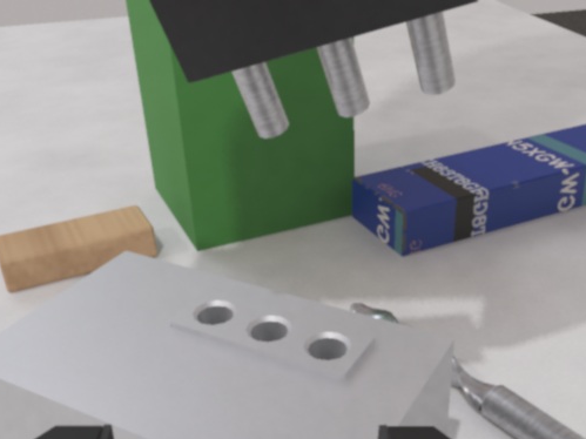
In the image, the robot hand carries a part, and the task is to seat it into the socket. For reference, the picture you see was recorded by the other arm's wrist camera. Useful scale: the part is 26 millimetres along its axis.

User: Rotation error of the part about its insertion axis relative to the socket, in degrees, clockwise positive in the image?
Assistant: -26

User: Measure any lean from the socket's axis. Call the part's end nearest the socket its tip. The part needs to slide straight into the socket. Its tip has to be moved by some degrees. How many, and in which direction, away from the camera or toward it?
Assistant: 14 degrees, toward the camera.

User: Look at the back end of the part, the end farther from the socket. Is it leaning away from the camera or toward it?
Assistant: Toward it

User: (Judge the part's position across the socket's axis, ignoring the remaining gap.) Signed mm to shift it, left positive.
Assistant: 15.0 mm

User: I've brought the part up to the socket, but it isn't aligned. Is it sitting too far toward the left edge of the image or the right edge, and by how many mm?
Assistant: The right edge, 15.0 mm

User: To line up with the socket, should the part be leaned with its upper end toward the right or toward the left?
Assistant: Its upper end should be leaned toward the right.

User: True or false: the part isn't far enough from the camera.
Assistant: True

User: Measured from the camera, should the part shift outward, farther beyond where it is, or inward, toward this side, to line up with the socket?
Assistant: Outward
